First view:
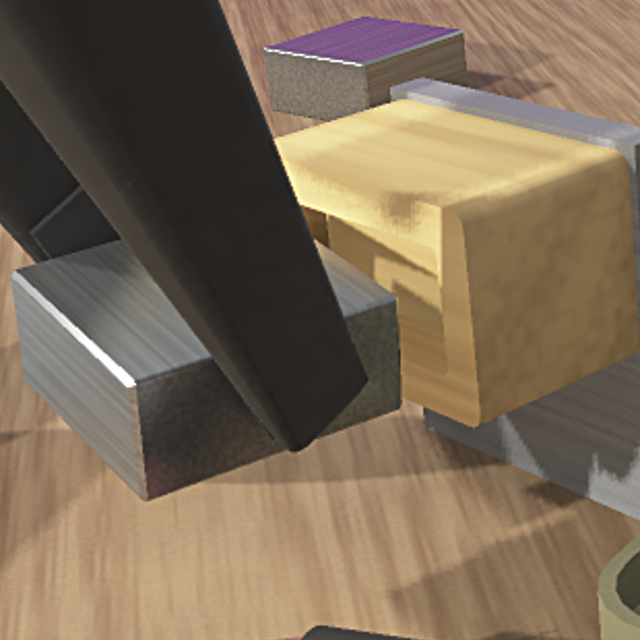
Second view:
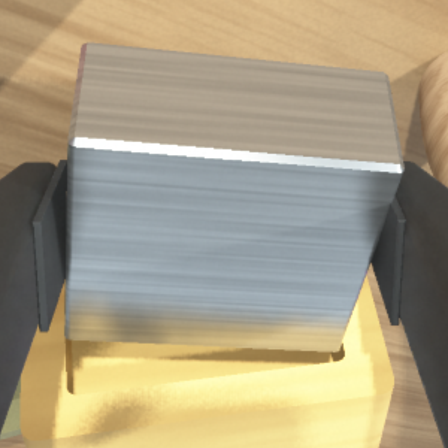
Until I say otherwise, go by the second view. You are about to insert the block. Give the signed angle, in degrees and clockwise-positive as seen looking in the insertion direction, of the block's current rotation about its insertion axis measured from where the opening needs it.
+7°
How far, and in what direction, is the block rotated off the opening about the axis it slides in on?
7 degrees clockwise
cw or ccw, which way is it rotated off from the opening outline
cw
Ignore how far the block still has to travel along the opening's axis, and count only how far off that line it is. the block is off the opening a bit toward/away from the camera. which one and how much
away, 2 mm
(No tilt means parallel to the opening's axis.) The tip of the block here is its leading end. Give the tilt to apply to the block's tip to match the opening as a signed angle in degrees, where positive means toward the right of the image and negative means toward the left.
+7°
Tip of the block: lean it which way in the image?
Right
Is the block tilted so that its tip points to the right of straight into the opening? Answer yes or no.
no
